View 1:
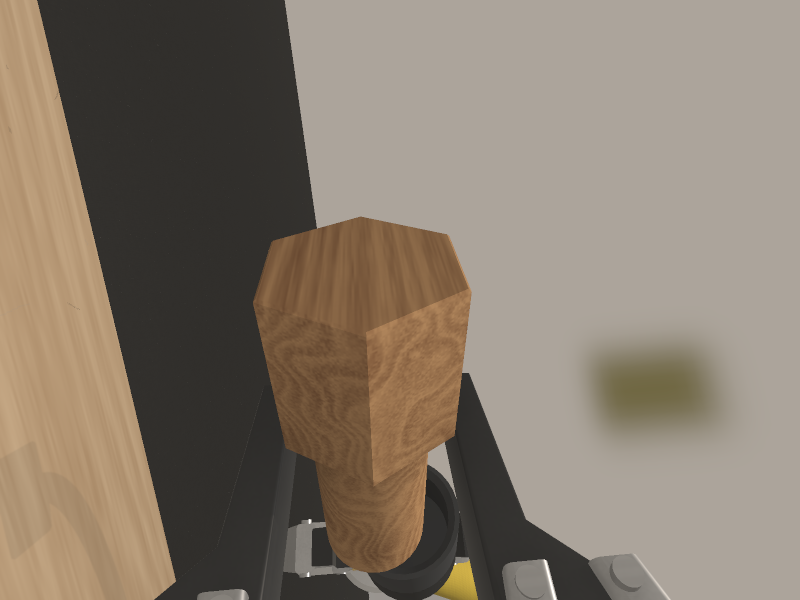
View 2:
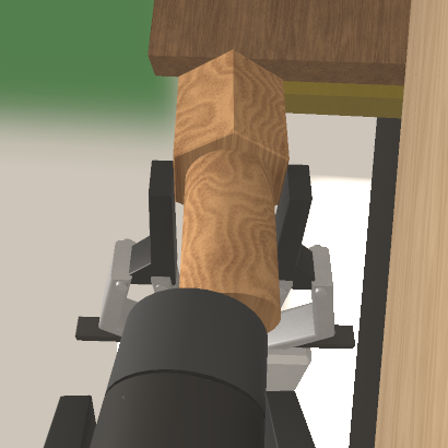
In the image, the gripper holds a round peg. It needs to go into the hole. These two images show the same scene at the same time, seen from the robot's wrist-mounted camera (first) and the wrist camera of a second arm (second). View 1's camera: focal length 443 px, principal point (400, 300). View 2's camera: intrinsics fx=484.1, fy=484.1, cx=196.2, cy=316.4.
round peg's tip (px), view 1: (375, 521)
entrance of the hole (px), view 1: (402, 514)
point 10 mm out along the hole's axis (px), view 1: (400, 503)
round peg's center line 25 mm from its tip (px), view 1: (372, 469)
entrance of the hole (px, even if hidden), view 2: (196, 337)
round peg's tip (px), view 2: (228, 319)
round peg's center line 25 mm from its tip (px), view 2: (228, 243)
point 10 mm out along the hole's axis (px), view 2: (200, 308)
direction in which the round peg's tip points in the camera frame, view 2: [-0.03, 0.88, -0.47]
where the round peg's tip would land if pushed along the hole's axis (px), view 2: (225, 351)
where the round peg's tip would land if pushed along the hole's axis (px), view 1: (379, 531)

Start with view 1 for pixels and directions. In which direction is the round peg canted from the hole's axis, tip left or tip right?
left

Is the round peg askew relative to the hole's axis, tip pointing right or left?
left

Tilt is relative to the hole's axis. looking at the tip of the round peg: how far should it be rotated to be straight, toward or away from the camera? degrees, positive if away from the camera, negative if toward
+11°

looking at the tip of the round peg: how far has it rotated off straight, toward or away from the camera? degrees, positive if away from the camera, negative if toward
-11°

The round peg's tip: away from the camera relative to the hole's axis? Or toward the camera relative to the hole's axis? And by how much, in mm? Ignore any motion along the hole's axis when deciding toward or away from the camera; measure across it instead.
2.4 mm toward

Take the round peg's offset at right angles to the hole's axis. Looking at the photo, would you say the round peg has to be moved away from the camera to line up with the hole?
Yes

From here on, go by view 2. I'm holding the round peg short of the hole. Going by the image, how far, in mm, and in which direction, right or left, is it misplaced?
7.8 mm, right

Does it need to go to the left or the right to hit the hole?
left
